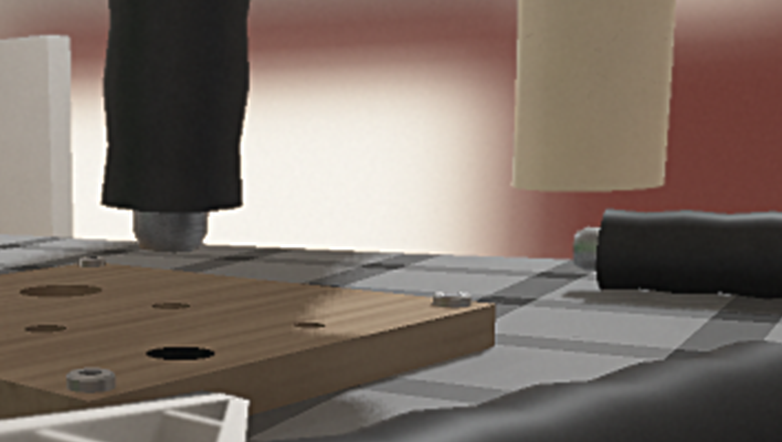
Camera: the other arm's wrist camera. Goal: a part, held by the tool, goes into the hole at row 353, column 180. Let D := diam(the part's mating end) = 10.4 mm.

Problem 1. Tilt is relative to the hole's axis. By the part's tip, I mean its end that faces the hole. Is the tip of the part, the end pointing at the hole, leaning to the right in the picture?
No
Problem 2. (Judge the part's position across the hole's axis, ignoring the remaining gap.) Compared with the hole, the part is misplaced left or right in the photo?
Left
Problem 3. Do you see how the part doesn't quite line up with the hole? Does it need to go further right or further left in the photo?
It needs to go further right.
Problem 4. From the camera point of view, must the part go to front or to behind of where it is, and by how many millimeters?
To behind, 15.7 mm
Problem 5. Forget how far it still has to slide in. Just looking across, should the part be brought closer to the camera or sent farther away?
farther away
